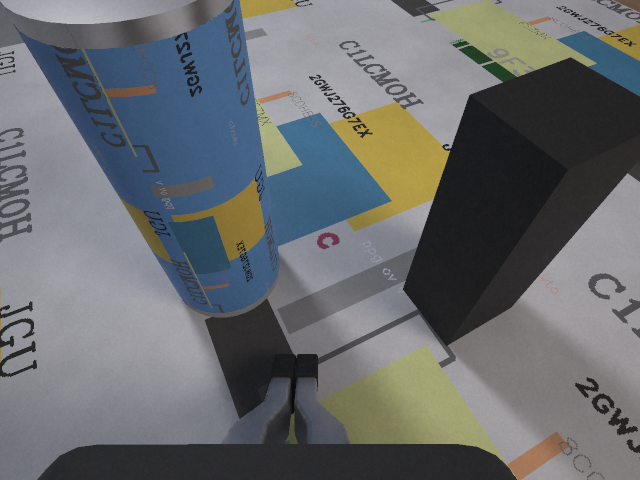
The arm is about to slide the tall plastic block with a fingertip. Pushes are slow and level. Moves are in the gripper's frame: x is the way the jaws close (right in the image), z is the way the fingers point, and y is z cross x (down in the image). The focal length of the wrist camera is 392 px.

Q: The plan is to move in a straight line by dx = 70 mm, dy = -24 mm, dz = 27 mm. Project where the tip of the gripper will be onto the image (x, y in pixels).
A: [449, 294]

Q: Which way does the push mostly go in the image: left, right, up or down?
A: right

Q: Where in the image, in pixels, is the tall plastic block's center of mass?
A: [496, 230]

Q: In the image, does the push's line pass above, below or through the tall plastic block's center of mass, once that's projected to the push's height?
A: Through it

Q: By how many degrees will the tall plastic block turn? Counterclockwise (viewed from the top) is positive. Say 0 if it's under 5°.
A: 0

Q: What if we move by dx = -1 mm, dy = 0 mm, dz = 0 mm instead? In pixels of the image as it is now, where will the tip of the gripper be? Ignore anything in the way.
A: [294, 372]

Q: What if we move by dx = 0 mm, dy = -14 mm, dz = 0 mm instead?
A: [295, 341]

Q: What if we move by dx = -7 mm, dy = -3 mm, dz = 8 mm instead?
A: [280, 355]

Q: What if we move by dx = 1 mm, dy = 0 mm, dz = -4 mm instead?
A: [298, 378]
